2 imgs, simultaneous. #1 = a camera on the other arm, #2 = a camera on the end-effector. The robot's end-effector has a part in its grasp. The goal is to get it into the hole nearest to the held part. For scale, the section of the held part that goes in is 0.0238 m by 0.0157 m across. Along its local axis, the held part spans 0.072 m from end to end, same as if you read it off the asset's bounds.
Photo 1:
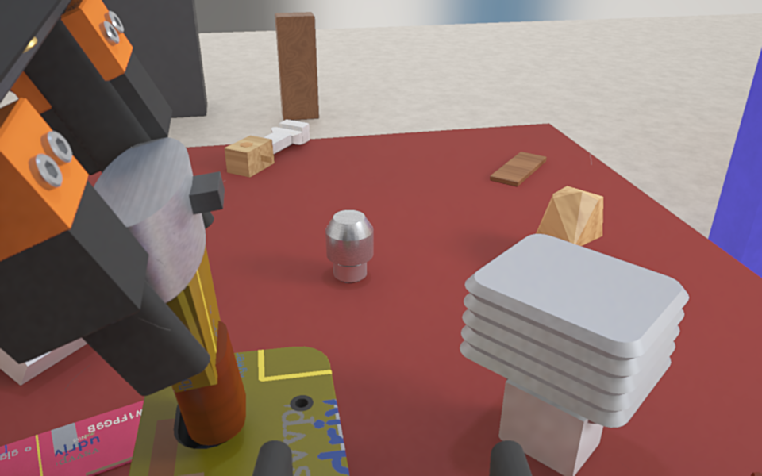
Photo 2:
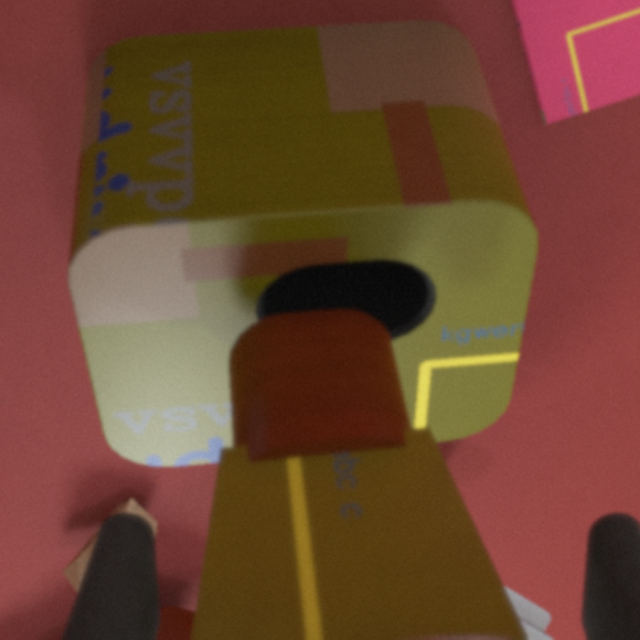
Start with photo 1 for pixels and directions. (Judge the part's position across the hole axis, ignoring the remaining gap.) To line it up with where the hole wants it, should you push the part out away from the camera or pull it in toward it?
Push out
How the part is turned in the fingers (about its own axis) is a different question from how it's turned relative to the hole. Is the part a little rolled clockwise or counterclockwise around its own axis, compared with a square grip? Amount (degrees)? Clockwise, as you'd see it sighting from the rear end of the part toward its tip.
0 degrees
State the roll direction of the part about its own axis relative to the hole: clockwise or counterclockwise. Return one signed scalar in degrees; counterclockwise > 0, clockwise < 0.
0
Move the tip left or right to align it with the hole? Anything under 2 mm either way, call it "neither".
left
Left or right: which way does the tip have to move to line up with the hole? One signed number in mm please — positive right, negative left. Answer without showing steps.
-3
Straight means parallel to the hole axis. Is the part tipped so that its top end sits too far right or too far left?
left
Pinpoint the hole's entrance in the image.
[208, 414]
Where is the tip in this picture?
[218, 414]
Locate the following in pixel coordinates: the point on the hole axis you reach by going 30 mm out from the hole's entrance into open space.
[194, 329]
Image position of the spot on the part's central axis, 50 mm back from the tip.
[169, 261]
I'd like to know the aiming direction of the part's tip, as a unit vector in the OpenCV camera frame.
[0.12, 0.87, 0.49]
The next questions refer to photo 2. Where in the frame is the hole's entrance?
[346, 305]
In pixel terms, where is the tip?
[310, 350]
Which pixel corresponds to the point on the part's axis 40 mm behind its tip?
[344, 590]
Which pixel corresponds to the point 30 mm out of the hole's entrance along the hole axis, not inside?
[374, 483]
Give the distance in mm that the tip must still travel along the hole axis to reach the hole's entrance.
5 mm
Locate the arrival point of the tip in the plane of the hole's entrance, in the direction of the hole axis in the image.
[307, 325]
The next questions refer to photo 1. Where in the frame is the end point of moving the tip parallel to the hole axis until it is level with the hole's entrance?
[220, 427]
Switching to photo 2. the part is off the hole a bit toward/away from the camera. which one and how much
away, 3 mm
